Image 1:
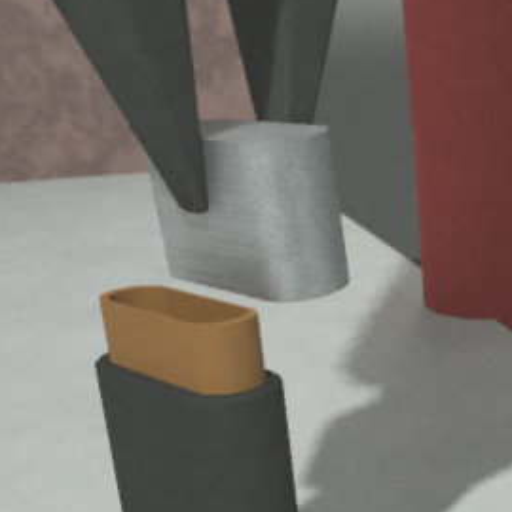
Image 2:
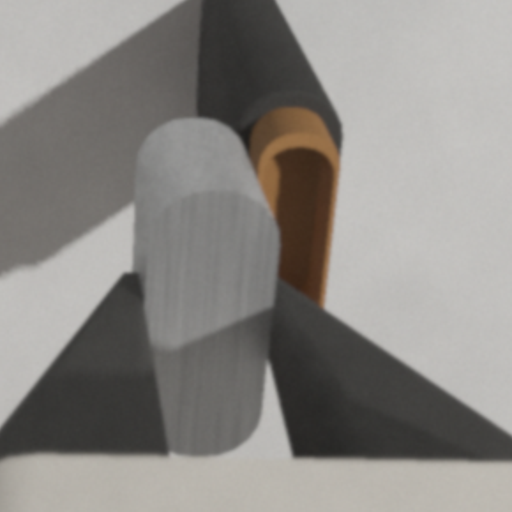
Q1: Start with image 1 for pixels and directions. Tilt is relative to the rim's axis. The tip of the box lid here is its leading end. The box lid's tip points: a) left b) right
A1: b
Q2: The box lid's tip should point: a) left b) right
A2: a
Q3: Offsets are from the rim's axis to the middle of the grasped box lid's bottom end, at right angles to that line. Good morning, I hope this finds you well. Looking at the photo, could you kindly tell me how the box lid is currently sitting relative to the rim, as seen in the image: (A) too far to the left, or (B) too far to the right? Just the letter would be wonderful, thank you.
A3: B
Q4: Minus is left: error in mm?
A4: 14.4 mm
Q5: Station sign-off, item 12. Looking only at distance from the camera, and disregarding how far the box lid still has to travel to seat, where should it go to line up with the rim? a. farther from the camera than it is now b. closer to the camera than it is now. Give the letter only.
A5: b
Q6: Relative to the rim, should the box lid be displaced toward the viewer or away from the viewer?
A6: Toward the viewer
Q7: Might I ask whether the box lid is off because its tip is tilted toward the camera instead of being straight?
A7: No
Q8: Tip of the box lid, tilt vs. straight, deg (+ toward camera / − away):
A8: -2°
